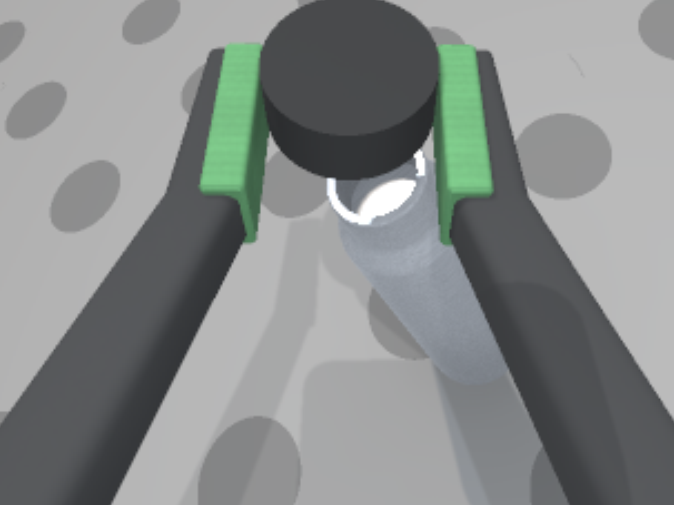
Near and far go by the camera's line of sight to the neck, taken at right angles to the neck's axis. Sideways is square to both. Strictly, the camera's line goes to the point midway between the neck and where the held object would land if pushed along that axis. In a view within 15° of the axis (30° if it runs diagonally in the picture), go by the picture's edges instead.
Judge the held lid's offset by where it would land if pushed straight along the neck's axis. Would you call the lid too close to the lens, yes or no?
Yes

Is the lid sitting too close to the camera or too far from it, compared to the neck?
Too close

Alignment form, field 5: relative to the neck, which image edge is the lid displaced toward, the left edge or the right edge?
Right edge

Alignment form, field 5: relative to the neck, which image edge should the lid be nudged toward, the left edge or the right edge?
Left edge

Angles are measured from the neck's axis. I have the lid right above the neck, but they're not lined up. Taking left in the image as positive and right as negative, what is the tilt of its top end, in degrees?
-17°

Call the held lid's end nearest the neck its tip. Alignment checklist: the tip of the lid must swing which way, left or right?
right
